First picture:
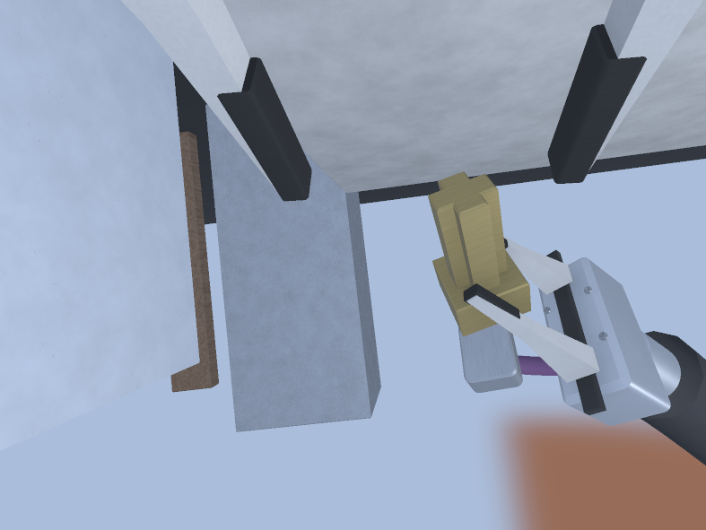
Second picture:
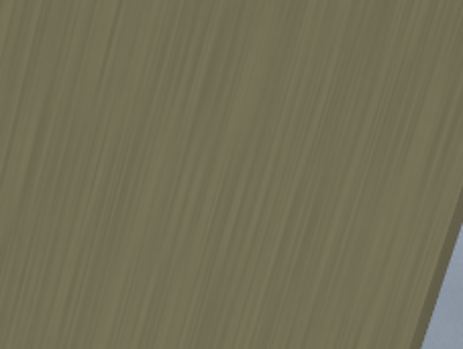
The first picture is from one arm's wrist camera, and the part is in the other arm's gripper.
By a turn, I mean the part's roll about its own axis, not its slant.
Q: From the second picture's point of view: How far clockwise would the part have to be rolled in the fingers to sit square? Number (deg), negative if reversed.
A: -19.0
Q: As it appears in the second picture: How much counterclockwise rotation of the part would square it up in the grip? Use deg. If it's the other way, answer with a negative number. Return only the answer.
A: 19.0
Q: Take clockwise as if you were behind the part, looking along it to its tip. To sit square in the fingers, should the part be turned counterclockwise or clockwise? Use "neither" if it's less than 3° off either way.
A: Counterclockwise
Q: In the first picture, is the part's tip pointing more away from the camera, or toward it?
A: Toward
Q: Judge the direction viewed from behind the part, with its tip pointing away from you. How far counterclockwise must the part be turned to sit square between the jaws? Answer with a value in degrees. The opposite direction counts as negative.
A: 19.0
